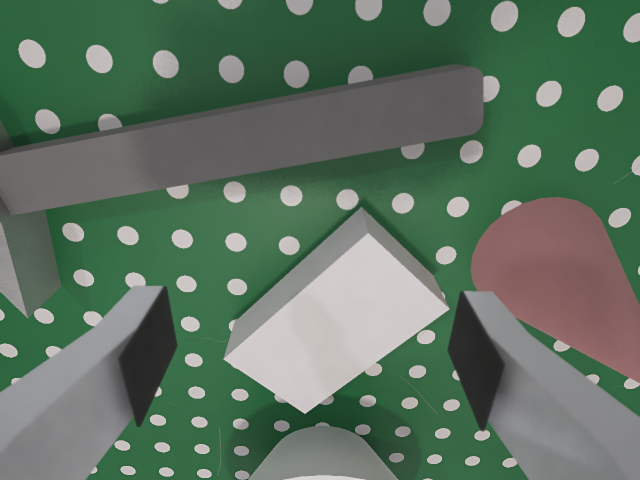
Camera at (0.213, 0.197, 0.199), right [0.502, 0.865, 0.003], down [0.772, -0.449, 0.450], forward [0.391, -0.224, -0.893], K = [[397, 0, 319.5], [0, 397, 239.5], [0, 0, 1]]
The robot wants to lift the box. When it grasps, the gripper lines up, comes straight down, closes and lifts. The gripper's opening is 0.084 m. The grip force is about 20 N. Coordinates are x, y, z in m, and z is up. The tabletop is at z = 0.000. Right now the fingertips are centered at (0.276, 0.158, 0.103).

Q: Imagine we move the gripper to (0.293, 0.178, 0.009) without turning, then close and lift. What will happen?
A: It slips out as the fingers close.

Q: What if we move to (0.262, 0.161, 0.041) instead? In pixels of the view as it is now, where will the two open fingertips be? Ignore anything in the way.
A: (205, 199) and (404, 203)

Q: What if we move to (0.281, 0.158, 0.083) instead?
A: (200, 290) and (440, 294)

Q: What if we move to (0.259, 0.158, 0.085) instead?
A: (156, 243) and (415, 247)

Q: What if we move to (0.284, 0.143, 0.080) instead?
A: (176, 308) and (403, 311)
